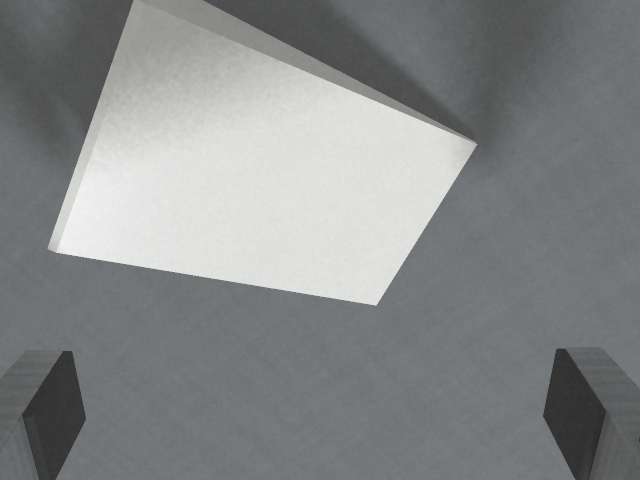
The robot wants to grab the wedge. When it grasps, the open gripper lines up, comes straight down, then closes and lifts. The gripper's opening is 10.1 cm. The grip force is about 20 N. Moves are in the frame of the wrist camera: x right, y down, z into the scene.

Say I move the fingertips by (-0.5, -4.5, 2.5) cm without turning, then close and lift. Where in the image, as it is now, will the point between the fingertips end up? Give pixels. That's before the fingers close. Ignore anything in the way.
(296, 185)

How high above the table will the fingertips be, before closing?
1.3 cm

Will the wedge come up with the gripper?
No

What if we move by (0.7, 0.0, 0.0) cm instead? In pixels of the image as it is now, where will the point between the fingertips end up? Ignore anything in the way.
(347, 383)

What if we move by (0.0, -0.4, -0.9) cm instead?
(314, 373)

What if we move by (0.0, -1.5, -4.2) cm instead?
(312, 352)
